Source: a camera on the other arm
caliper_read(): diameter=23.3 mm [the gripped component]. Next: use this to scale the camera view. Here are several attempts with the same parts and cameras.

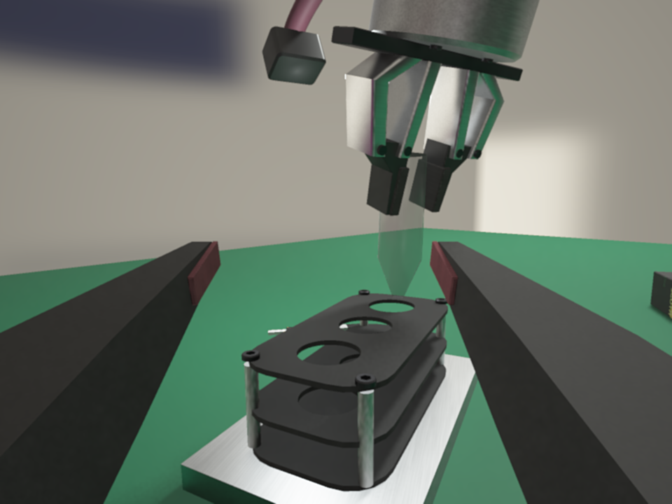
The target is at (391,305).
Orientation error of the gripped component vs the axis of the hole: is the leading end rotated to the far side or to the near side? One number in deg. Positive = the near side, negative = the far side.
1
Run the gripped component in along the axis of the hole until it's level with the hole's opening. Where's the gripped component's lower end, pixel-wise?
(397,301)
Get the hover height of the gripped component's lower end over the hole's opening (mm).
2.8 mm

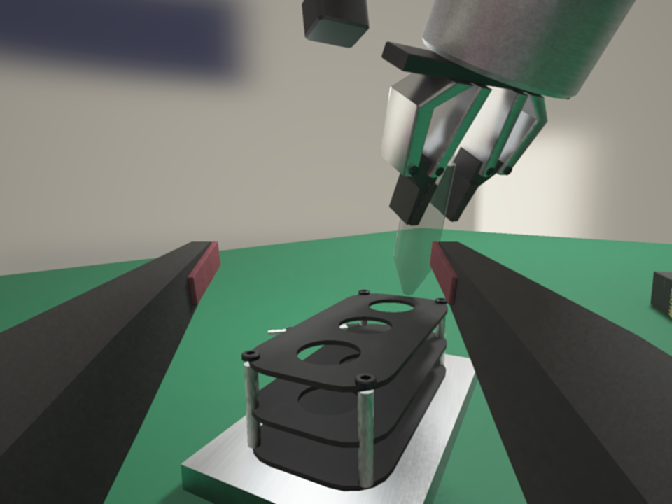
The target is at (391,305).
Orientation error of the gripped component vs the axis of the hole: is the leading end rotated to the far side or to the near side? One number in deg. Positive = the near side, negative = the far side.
-11
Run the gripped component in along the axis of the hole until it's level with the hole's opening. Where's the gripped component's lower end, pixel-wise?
(407,295)
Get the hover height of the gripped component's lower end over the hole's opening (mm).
1.3 mm

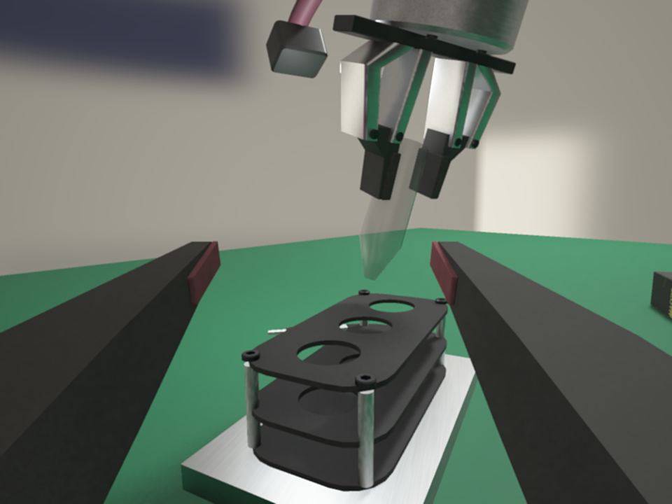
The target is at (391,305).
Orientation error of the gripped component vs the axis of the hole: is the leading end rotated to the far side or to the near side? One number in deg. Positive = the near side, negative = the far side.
14
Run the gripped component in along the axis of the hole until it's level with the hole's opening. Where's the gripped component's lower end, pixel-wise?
(369,302)
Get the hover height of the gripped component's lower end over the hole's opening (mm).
13.0 mm

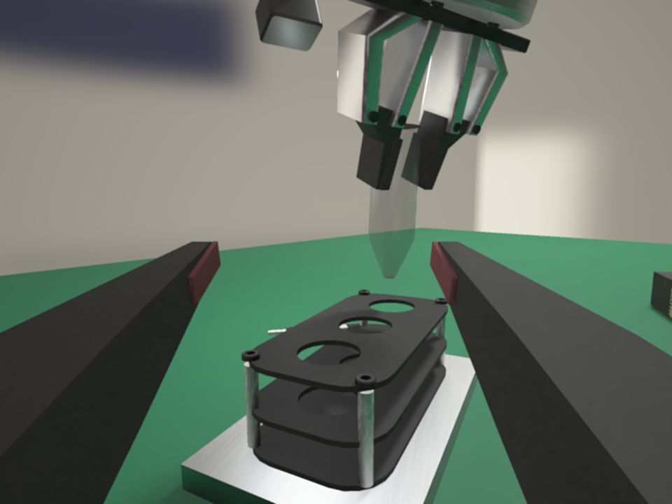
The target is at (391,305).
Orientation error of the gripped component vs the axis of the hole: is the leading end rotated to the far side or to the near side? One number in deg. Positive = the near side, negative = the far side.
-1
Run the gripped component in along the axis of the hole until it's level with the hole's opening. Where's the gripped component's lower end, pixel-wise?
(389,306)
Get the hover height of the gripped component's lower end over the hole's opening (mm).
15.3 mm

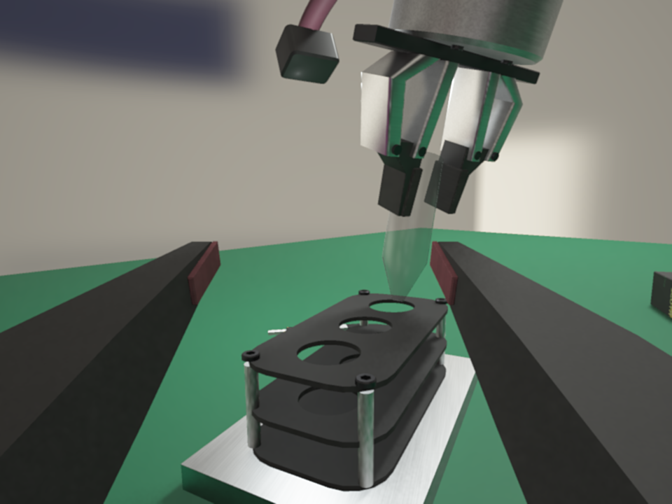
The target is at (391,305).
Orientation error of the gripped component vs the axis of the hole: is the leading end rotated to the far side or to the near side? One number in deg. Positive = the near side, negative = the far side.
12
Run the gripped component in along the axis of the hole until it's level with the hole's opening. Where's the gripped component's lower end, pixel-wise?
(397,307)
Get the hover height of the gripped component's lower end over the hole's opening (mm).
3.8 mm

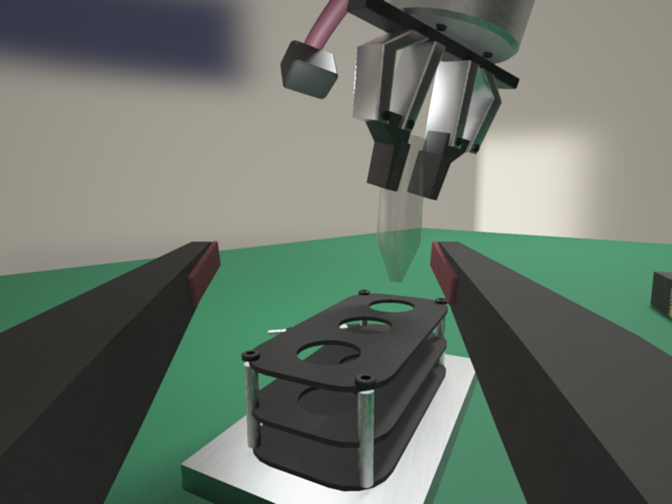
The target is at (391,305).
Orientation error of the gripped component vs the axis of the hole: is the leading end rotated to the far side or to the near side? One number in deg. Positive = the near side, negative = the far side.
11
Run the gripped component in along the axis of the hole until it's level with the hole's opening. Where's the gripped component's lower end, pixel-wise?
(395,303)
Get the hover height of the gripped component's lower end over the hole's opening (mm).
11.9 mm

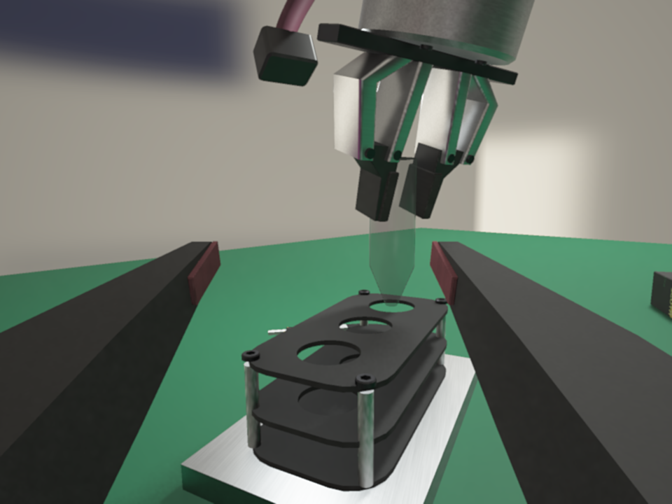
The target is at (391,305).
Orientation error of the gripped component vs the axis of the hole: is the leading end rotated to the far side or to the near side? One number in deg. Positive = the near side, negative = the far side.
0
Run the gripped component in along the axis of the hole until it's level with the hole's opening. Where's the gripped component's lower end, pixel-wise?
(391,305)
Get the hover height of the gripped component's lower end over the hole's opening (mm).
0.2 mm

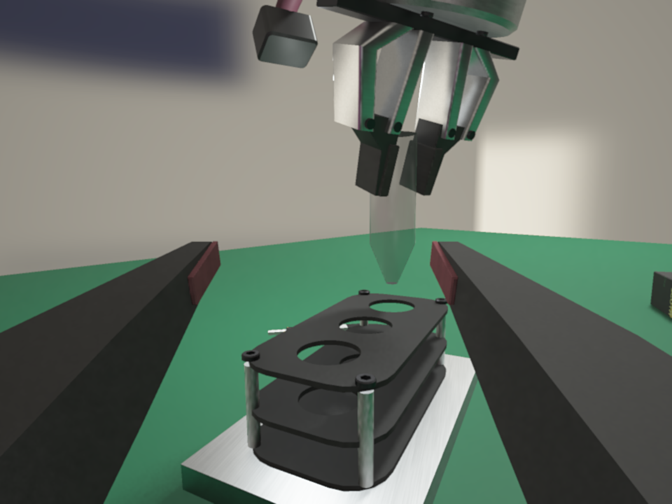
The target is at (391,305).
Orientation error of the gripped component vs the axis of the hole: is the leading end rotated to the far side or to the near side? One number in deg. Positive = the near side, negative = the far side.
0
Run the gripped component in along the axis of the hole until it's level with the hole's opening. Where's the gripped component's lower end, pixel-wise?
(391,305)
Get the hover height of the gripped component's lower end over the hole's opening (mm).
11.9 mm
